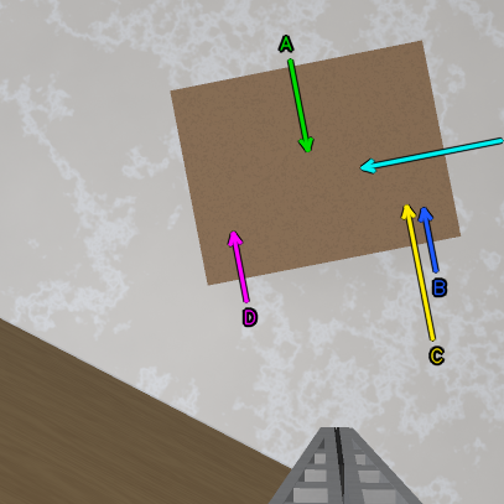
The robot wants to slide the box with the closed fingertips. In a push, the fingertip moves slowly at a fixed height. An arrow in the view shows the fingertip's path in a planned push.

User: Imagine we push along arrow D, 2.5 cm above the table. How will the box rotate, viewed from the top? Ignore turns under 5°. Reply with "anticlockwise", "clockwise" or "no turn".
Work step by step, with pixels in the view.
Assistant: The push goes from [246, 300] to [233, 233].
In the view, it goes mostly up.
The center of mass is at [314, 177]. Projected to the push's height, it's at [314, 182].
The push's line passes left of the center of mass.
Pushing up, left of the center of mass, turns it clockwise.
Answer: clockwise
